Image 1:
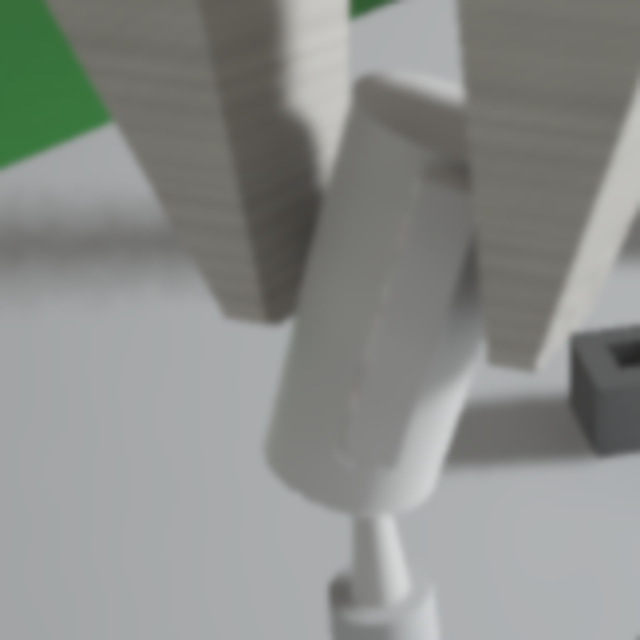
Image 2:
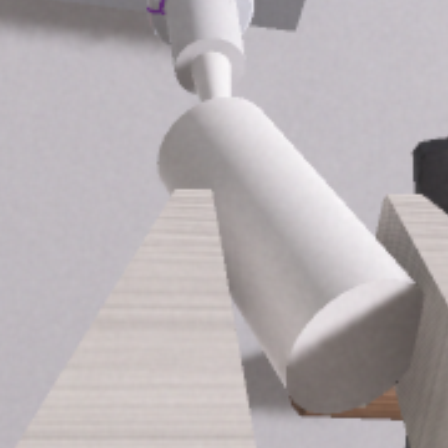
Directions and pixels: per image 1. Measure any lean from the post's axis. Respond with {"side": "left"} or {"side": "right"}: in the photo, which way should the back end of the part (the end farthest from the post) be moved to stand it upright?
{"side": "left"}

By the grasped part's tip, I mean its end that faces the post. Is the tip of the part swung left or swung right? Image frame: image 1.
It's swung left.

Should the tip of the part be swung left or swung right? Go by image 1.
It should be swung right.

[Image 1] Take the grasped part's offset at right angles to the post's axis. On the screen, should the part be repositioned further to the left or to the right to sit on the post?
It should be repositioned further to the right.
